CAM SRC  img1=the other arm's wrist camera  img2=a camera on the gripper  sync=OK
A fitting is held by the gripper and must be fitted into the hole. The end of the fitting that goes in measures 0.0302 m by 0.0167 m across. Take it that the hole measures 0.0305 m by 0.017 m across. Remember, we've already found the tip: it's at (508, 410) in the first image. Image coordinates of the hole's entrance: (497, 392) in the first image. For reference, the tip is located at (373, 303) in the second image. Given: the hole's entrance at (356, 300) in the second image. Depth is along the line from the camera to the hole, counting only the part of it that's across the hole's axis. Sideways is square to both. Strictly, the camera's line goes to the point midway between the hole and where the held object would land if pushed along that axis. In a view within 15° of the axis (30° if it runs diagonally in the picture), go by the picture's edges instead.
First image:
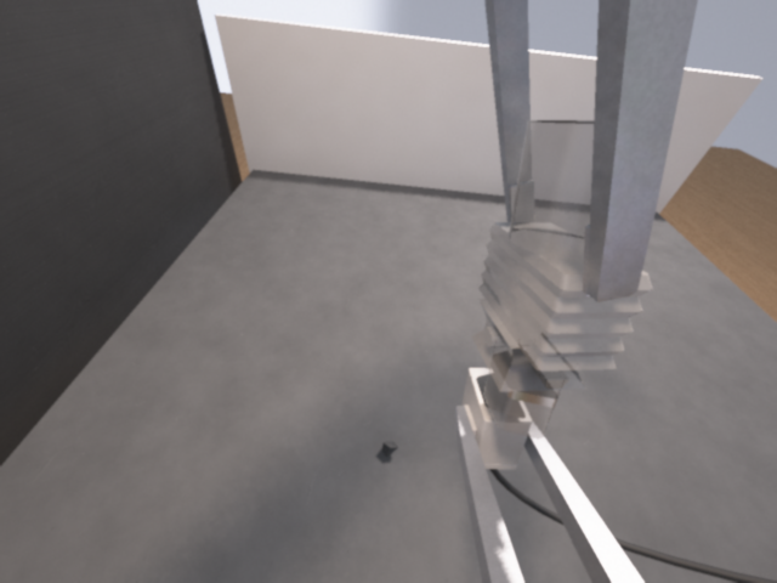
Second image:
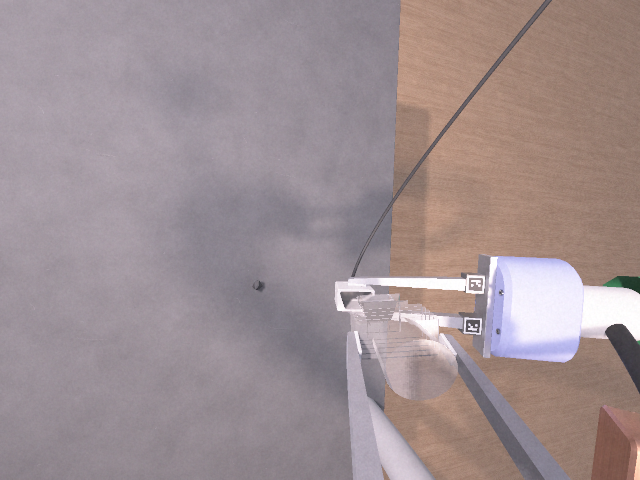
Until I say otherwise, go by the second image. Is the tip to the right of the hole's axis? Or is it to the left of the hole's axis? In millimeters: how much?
12.2 mm right
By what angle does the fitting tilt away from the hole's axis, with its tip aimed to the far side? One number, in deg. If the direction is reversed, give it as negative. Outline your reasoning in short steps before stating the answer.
If it were straight, the fitting would be seen about 21° from end-on
It's seen about 21° from end-on
Its back end leans 21 - 21 = 0°
Final answer: 0
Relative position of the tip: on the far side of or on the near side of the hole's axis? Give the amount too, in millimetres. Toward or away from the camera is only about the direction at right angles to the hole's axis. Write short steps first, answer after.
The second image: tip at (373, 303), hole at (356, 300)
The first image: tip at (508, 410), hole at (497, 392)
Let g be the gap along the axis, d the offset away from the second image's camera, and s the offset to the right in the second image
s ≈ 12.2 mm
In the second image it looks 8.9 mm out along the axis: 0.32 g + 0.94 d - 0.07 s = 8.9
In the first image it looks -6.0 mm out along the axis: 0.75 g - 0.57 d - 0.34 s = -6.0
Solving: g = 4.3 mm, d = 8.9 mm
Final answer: 8.9 mm to the far side
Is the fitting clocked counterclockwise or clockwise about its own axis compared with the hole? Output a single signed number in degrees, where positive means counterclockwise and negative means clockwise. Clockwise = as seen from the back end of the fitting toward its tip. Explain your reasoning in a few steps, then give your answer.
Across its tip, its midline runs from (357, 304) to (388, 302)
Matched to the hole, that would run from (357, 302) to (388, 303)
So it's rolled about 5° counterclockwise
Final answer: 5
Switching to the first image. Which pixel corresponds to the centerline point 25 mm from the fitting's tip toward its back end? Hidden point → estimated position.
(521, 365)
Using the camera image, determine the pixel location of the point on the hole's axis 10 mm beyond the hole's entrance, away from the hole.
(501, 376)
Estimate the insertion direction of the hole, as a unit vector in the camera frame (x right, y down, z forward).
[-0.03, 0.89, 0.46]
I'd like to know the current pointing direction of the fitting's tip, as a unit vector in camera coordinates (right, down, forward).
[-0.03, 0.89, 0.46]
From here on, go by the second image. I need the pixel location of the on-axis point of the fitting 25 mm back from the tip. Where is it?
(379, 312)
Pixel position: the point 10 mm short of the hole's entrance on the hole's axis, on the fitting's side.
(357, 303)
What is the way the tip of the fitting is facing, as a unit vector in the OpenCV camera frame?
[-0.01, -0.06, 1.00]
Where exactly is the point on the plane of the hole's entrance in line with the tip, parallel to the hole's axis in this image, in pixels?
(372, 301)
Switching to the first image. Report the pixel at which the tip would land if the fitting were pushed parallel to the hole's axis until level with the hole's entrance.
(506, 417)
